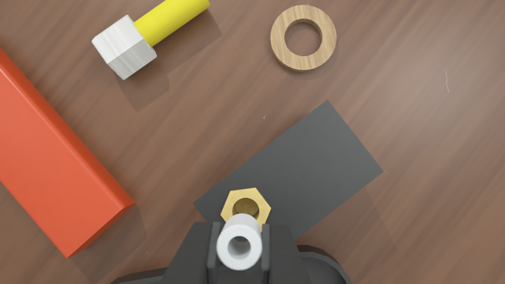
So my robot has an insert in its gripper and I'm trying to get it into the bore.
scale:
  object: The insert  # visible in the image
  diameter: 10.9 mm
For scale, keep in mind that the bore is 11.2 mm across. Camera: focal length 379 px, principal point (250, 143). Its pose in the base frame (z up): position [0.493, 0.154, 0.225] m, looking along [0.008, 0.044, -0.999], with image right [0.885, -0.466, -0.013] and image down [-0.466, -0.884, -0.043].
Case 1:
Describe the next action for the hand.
It's lined up and straight, so push it straight in.
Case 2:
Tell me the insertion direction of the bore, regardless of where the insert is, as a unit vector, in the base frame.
[0.00, 0.00, -1.00]
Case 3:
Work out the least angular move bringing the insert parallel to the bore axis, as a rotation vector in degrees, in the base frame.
[0, 0, 0]
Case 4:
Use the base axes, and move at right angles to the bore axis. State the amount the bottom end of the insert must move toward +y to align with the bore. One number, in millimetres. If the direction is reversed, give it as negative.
0
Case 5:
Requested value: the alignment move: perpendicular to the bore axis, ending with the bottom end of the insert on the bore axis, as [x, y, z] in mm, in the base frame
[-0.1, 0.0, 0.0]
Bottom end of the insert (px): (242, 232)
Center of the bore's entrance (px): (245, 211)
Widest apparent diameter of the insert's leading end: 38 px
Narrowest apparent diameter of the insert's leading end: 37 px
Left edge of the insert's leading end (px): (223, 232)
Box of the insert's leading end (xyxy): [223, 213, 260, 251]
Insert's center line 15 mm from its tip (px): (239, 243)
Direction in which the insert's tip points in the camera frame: [0.01, 0.04, 1.00]
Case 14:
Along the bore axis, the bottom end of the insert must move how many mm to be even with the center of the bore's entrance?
Hard to tell from nearly end-on: roughly 42 to 59 mm. A side view would settle it.
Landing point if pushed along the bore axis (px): (245, 211)
